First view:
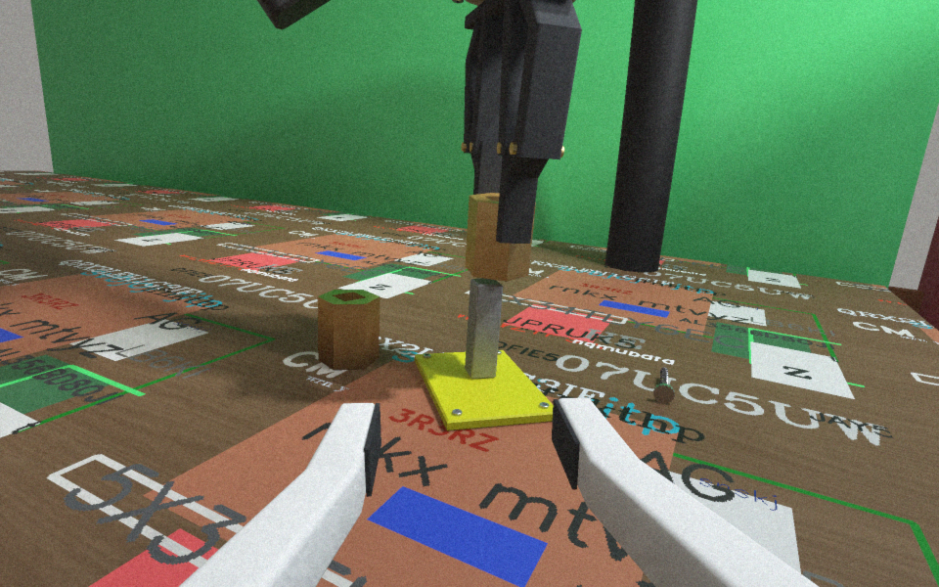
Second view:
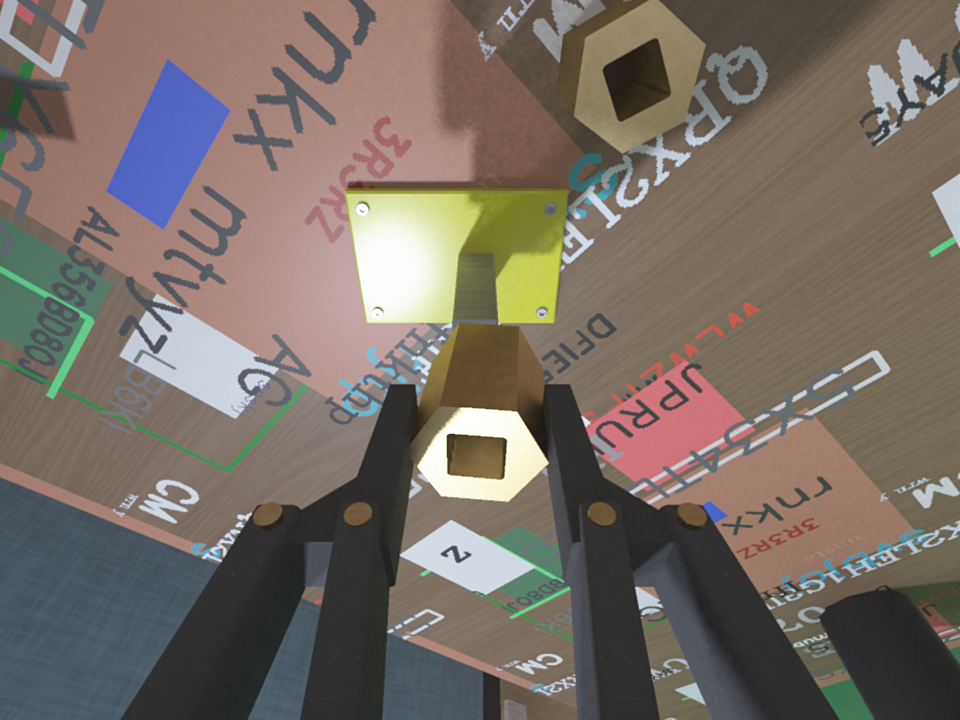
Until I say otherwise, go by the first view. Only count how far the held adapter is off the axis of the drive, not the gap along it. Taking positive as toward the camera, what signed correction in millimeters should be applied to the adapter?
+5.1 mm

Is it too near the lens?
No

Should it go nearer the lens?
Yes

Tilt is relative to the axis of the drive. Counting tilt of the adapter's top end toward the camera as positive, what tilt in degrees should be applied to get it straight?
-5°

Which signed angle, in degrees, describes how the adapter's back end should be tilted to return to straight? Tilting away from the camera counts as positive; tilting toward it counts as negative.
+5°

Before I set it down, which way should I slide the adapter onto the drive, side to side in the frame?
Left

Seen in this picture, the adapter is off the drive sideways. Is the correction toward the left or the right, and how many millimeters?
Toward the left, 4.2 mm

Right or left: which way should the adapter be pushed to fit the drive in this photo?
It should be pushed to the left.
